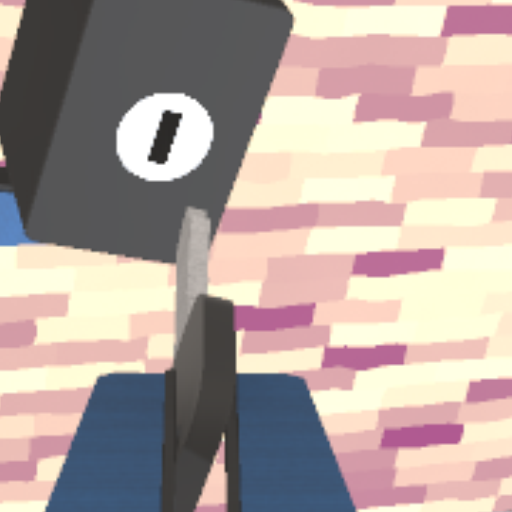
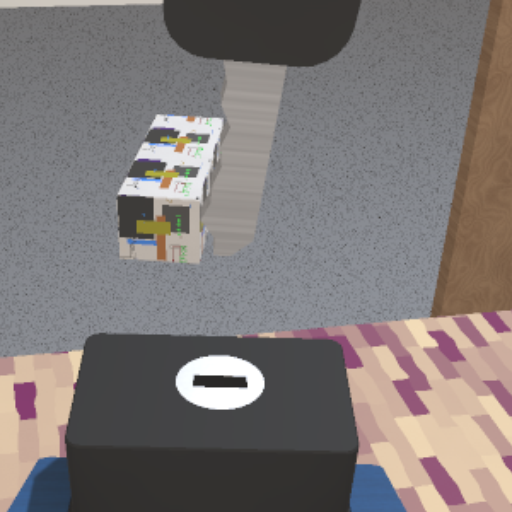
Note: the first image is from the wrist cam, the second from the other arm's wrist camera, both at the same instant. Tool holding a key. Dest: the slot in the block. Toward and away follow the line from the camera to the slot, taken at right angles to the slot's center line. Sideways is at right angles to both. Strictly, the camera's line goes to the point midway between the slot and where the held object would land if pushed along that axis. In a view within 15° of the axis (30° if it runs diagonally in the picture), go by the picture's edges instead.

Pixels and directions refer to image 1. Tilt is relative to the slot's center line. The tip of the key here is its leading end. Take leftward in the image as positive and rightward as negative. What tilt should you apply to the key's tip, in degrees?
13°
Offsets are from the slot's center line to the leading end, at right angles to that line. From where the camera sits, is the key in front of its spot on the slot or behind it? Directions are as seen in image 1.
in front
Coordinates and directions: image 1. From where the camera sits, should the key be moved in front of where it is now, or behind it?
behind
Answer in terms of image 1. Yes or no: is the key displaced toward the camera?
Yes
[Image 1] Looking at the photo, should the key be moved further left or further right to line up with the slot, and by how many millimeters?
Further right, 0.9 mm
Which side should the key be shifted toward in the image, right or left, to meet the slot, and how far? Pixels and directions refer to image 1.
Right, 0.9 mm
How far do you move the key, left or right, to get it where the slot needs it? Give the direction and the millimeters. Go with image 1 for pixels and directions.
0.9 mm right
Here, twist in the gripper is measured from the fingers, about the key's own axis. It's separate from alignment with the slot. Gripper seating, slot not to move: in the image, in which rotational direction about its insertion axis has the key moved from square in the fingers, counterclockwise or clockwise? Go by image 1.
Clockwise
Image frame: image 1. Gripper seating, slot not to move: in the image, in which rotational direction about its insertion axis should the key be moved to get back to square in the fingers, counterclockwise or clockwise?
Counterclockwise
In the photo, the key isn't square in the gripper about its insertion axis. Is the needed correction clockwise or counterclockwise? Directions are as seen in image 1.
Counterclockwise
